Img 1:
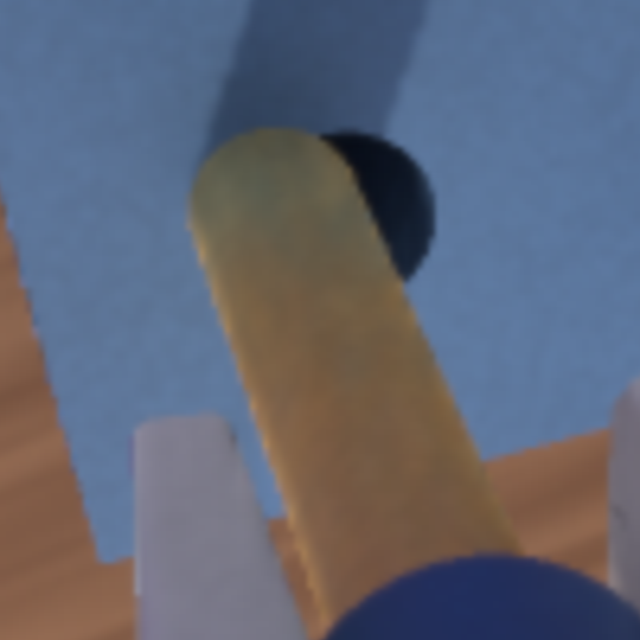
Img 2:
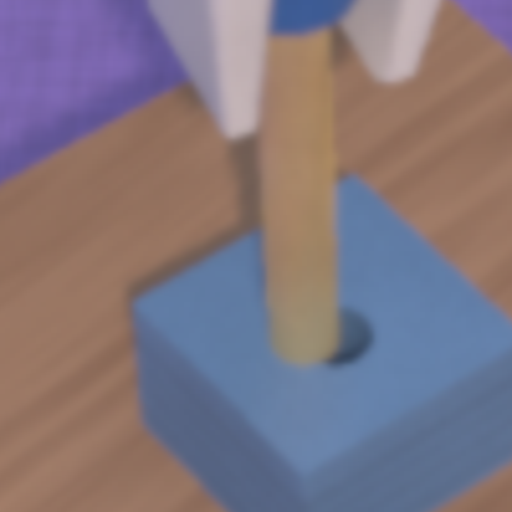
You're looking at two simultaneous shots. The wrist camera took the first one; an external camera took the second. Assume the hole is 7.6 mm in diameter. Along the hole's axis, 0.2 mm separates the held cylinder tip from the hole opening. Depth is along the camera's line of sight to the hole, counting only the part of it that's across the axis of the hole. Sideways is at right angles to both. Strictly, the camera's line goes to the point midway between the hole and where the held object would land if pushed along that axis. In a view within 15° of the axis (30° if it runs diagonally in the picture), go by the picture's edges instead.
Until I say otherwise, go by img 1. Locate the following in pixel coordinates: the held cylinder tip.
(273, 208)

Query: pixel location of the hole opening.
(344, 220)

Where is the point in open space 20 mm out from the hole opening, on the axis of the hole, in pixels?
(437, 412)

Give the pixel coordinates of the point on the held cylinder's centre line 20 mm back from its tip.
(347, 395)

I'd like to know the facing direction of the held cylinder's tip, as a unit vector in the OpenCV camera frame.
[-0.05, -0.25, 0.97]

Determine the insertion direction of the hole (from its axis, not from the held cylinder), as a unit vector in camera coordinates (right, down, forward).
[-0.08, -0.26, 0.96]

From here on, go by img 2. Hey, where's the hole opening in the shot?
(334, 335)

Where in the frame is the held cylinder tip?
(304, 338)

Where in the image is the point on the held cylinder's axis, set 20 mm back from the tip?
(298, 201)

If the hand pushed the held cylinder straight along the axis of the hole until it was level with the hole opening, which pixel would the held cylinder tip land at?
(304, 339)

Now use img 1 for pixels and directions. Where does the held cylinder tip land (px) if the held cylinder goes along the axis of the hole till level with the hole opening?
(272, 206)

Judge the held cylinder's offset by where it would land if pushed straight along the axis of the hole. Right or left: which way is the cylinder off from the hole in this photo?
It's off to the left.

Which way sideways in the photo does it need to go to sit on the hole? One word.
right

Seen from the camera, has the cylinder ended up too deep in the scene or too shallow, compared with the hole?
Too shallow

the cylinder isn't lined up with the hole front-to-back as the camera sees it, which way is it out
forward, toward the camera

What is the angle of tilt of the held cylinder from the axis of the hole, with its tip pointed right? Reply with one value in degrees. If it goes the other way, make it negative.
1

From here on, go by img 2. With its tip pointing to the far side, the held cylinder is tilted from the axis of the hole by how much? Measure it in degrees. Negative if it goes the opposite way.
0

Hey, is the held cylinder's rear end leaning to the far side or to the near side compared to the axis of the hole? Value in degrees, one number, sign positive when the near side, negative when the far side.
0
